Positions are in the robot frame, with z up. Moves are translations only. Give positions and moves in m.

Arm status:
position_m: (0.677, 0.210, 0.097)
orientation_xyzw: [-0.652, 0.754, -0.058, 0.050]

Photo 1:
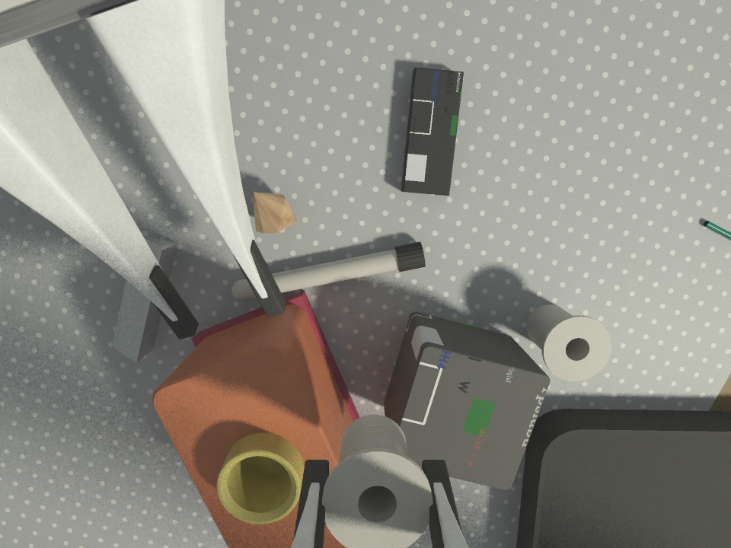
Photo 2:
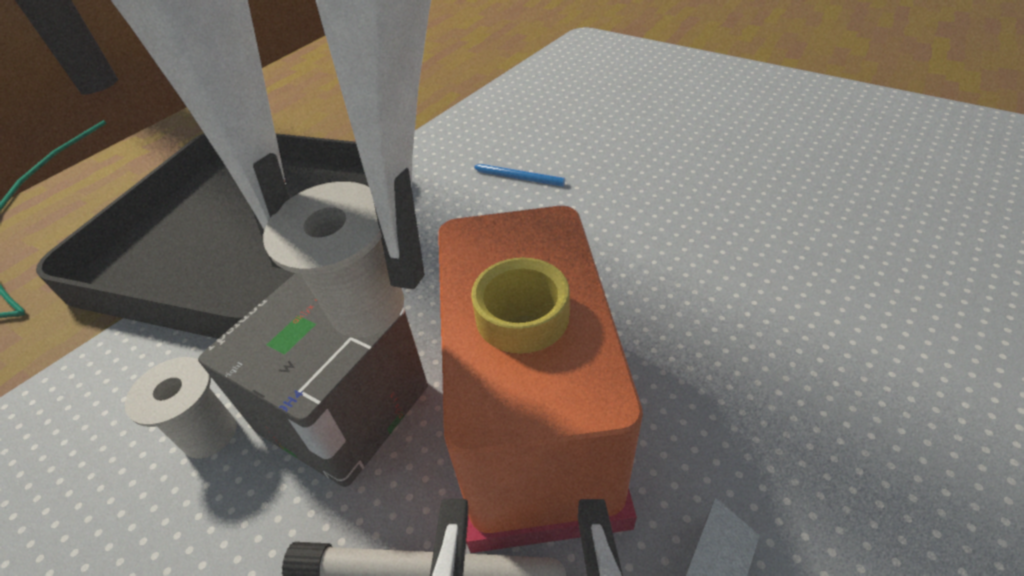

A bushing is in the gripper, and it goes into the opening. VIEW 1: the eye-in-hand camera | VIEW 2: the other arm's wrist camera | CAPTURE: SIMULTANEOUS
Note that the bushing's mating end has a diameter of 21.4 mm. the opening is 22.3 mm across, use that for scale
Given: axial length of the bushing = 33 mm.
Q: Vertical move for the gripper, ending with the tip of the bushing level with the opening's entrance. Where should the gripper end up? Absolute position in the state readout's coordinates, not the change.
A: (0.677, 0.210, 0.092)
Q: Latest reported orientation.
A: [-0.652, 0.754, -0.058, 0.050]
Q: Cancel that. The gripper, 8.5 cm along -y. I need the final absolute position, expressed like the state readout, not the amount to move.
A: (0.677, 0.125, 0.097)
